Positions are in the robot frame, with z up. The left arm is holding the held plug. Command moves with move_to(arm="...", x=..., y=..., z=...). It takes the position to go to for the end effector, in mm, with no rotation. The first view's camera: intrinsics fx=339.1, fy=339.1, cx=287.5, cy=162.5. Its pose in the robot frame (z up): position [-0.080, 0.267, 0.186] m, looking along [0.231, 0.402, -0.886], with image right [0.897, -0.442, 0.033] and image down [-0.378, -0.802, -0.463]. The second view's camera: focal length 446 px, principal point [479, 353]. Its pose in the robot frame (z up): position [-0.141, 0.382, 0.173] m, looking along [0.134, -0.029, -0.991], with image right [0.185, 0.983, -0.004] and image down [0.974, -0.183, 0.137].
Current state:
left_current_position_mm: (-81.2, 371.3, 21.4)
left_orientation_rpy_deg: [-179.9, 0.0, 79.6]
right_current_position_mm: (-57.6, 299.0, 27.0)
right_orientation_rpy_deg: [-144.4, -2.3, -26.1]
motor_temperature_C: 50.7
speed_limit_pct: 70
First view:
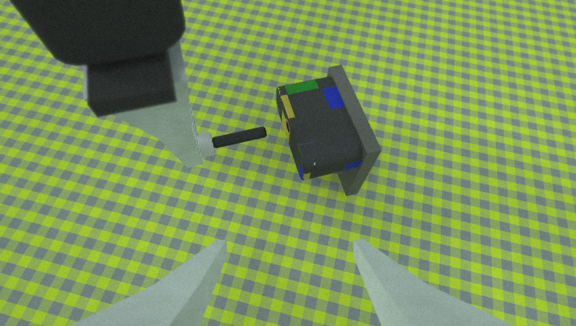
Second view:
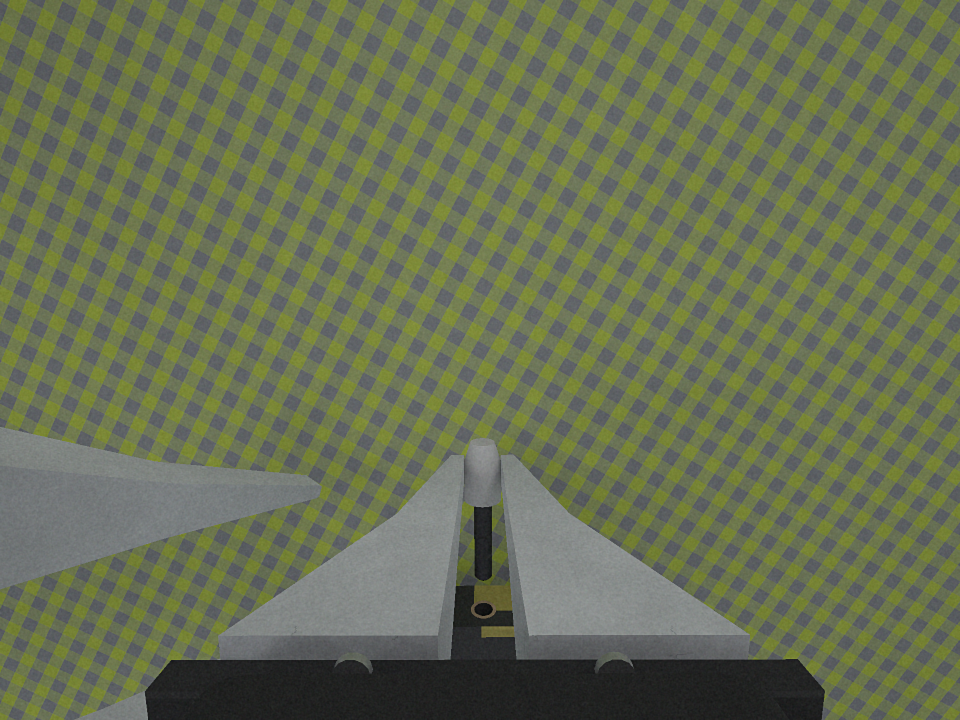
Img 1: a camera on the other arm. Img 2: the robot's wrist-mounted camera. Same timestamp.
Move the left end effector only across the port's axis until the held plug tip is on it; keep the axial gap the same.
move_to(arm="left", x=-81.2, y=371.3, z=21.4)
